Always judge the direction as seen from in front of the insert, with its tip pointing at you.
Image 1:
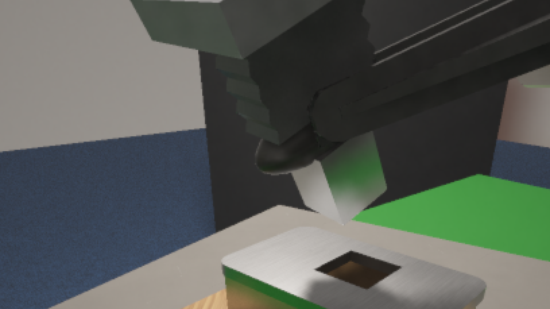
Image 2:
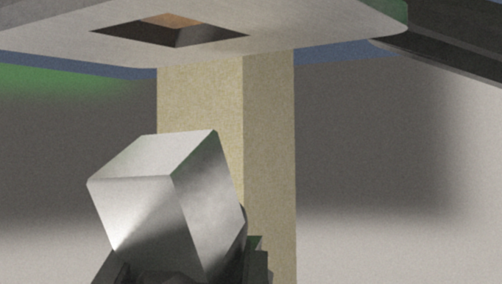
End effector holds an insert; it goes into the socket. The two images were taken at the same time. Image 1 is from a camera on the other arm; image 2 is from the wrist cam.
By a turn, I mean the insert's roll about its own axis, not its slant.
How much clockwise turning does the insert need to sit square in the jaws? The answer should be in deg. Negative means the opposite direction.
-19
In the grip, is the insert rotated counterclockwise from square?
no
